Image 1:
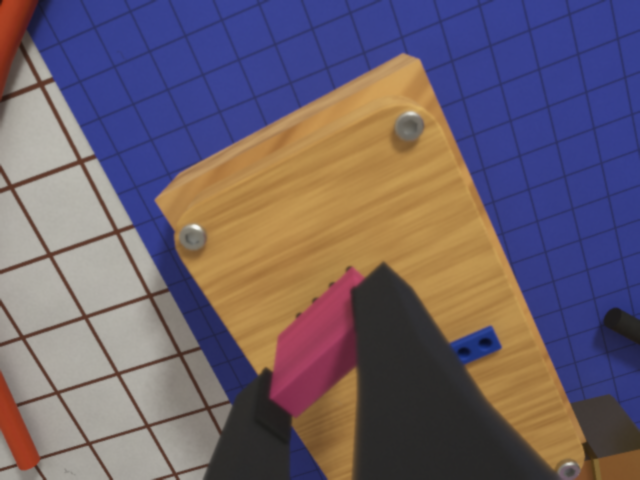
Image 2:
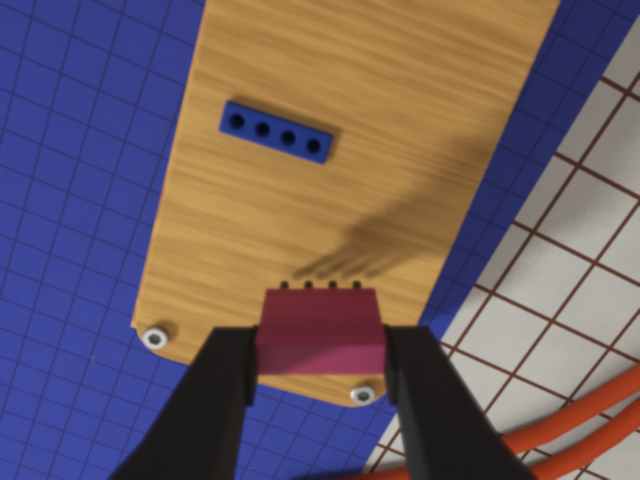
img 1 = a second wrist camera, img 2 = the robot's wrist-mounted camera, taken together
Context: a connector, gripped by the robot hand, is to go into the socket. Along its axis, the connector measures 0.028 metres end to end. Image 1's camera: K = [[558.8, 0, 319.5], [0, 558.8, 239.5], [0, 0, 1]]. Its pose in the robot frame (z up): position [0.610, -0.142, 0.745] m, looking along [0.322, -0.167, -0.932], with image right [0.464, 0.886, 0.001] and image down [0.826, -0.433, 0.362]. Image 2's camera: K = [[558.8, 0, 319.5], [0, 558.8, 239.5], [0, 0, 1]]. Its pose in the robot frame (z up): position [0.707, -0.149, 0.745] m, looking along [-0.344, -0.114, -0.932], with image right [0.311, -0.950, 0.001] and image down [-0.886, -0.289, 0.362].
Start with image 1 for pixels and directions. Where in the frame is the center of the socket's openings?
(453, 358)

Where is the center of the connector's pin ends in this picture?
(324, 293)

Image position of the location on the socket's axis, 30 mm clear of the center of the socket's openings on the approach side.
(492, 455)

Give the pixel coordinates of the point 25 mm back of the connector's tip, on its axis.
(326, 360)

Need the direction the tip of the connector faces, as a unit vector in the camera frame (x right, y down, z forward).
[0.00, -0.36, 0.93]

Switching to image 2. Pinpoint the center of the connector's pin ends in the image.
(320, 284)

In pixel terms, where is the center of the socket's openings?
(276, 133)

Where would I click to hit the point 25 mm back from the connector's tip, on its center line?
(320, 349)

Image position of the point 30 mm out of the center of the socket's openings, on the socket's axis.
(260, 173)

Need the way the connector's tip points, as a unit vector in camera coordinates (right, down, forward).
[0.00, -0.36, 0.93]

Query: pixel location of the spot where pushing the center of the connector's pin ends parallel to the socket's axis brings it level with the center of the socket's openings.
(320, 284)

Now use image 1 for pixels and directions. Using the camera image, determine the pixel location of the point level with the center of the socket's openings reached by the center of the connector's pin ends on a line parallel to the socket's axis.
(324, 293)

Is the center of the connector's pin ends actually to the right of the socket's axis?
no

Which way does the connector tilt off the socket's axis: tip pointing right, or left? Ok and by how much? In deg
0°

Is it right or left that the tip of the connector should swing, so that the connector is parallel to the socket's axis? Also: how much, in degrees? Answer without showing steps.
0°

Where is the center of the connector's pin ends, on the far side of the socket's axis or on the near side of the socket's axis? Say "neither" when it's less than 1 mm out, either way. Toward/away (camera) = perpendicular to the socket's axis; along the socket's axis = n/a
near side

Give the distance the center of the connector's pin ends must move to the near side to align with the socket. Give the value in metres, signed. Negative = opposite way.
-0.0226

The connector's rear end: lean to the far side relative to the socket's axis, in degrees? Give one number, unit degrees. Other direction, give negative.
0

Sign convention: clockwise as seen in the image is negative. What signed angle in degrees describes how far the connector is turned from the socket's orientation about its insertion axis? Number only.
18

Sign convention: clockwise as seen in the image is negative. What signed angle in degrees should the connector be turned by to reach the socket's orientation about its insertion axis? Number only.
-18
